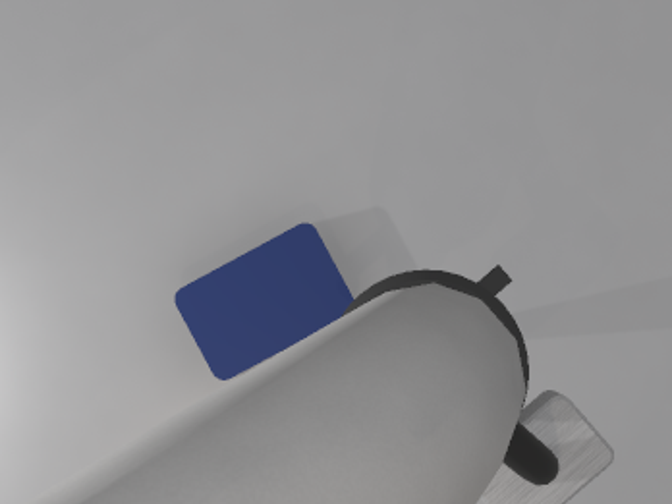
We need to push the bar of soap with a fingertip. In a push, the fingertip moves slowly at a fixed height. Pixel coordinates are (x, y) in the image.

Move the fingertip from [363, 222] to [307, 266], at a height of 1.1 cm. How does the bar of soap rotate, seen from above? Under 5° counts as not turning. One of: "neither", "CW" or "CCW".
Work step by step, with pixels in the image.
In the image, it goes mostly left.
The center of mass is at [266, 300].
The push's line passes through the center of mass.
Pushing left, through the center of mass, slides it with almost no turn.
Answer: neither
